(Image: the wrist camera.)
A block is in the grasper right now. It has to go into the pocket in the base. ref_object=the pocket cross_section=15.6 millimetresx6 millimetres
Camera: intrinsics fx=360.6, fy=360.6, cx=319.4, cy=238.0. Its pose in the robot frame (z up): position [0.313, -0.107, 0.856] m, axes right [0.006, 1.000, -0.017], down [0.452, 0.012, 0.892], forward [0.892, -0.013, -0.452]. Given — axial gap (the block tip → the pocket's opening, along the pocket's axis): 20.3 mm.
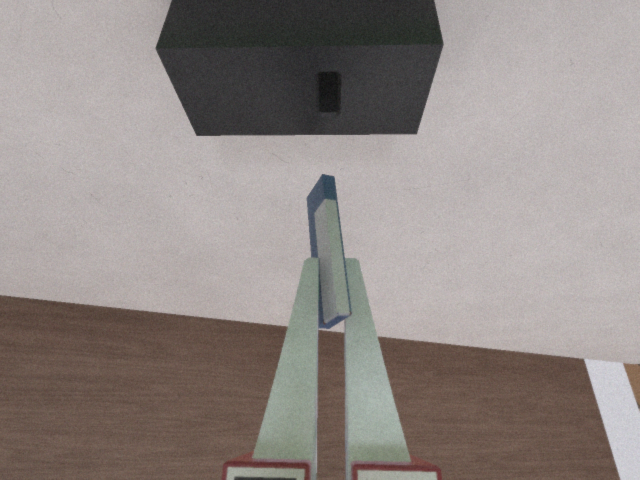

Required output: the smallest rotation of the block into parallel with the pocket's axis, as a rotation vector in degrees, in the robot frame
[6, 1, 0]

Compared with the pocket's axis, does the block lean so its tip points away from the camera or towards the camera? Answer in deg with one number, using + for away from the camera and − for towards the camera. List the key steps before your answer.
Tip at [319, 186]
30 mm back along its center line: [328, 267]
If it were straight, that would be at [318, 268]
The difference has a component of 0.7 px towards the camera
At about 1.26 px/mm, that's 0.7 / 1.26 = 0.6 mm
Its back end leans asin(0.6 / 30) = 1° that way, so its tip points away from the camera
So: +1

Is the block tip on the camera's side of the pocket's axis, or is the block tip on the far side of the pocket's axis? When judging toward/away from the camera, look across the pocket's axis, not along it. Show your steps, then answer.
Tip at [319, 186], pocket at [328, 95]
Gap along the axis ≈ 20.3 mm
Pushed straight in, it lands at [320, 140]
Its miss has a component of 44.4 px away from the camera
Scale that way ≈ 2.21 px/mm
Offset = 44.4 / 2.21 = 20.1 mm
So: Far side

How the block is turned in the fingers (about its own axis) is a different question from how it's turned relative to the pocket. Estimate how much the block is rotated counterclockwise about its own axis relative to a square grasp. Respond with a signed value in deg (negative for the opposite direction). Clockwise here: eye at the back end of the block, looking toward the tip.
-25

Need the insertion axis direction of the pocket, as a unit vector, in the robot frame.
[0.00, 0.00, -1.00]

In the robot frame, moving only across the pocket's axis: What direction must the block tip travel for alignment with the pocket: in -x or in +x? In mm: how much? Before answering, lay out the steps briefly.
Move right ≈ 2.3 mm, along [0.01, 1.00, 0.00]
Move away from the camera ≈ -20.1 mm, along [1.00, -0.01, 0.00]
x: 2.3 × 0.01 + -20.1 × 1.0 = -20.1 mm
So: 20.1 mm -x

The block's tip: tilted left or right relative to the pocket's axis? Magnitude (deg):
6° left

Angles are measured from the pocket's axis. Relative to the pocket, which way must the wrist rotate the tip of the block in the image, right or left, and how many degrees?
Right, 6 degrees

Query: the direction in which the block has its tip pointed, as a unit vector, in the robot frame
[0.02, -0.10, -0.99]

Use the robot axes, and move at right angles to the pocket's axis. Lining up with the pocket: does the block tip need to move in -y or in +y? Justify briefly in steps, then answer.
Move right ≈ 2.3 mm, along [0.01, 1.00, 0.00]
Move away from the camera ≈ -20.1 mm, along [1.00, -0.01, 0.00]
y: 2.3 × 1.0 + -20.1 × -0.01 = 2.5 mm
So: +y

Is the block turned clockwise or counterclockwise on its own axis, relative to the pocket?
Clockwise

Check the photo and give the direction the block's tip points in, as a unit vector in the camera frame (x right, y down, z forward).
[-0.08, -0.88, 0.47]

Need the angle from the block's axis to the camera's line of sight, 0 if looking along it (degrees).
54

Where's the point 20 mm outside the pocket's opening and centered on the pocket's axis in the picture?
[327, 145]

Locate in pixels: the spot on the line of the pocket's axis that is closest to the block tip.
[327, 145]
